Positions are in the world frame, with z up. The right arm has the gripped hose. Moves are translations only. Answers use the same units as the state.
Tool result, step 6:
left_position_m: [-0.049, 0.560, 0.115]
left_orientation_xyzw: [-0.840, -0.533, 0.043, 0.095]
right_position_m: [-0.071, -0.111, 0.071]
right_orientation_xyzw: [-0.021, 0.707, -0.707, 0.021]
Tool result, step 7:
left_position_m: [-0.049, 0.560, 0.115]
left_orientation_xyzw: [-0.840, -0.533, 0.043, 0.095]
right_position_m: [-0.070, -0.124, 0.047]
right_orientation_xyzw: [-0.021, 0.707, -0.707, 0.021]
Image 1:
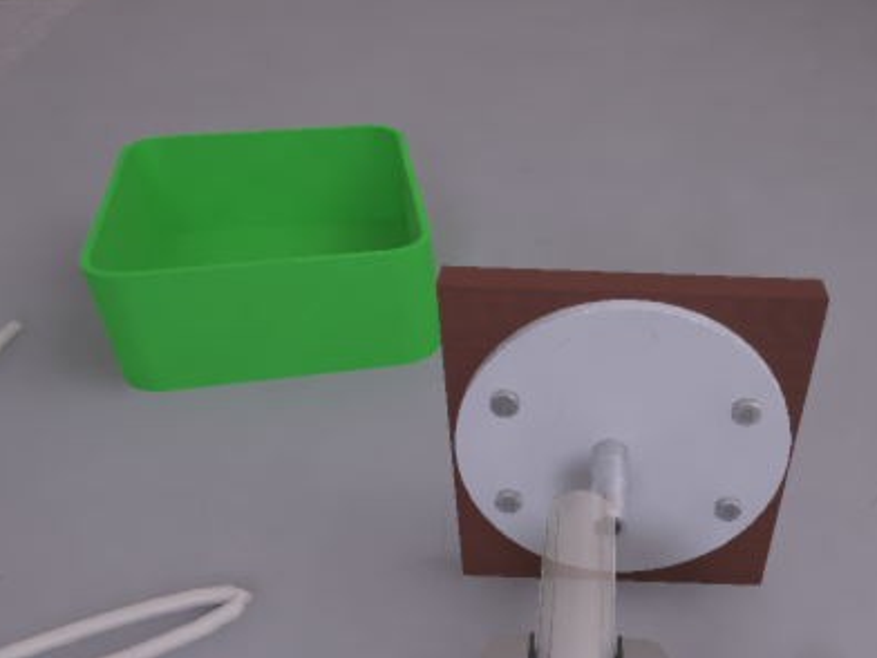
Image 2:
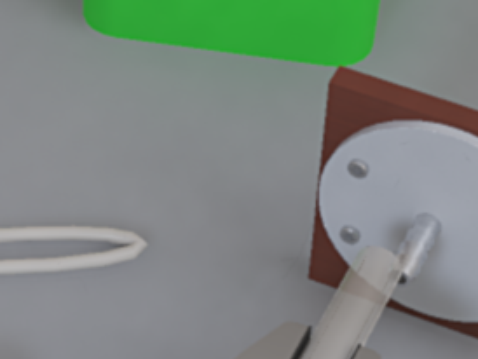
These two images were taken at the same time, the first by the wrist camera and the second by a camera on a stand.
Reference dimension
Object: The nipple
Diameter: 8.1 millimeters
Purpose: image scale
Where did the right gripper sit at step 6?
[-0.071, -0.111, 0.071]
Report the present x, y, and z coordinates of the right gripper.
[-0.070, -0.124, 0.047]
